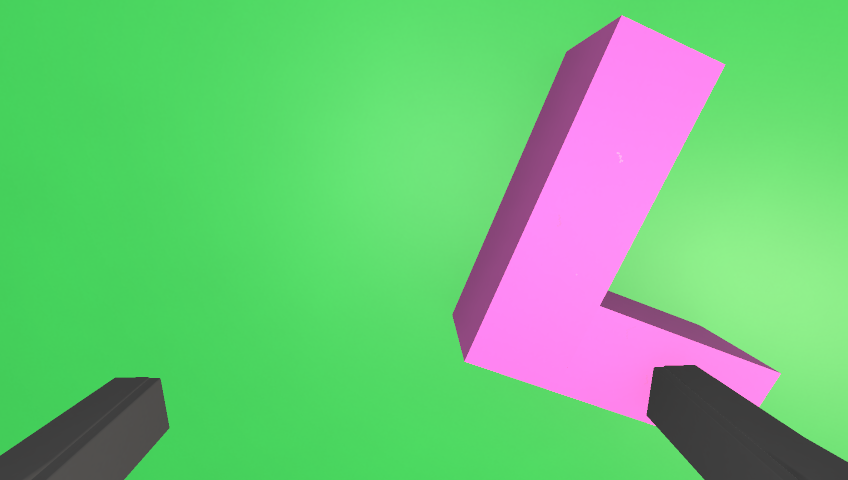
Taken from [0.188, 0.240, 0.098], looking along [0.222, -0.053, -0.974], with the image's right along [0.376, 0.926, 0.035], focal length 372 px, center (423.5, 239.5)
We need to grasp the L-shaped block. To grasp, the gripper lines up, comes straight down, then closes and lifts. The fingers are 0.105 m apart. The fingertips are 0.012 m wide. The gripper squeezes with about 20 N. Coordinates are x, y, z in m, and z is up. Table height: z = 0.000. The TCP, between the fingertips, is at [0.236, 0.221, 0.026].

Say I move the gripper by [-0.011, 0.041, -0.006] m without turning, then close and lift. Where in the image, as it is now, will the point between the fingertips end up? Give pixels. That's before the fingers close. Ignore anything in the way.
[567, 274]

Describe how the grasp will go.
It's held firmly, and lifts cleanly.
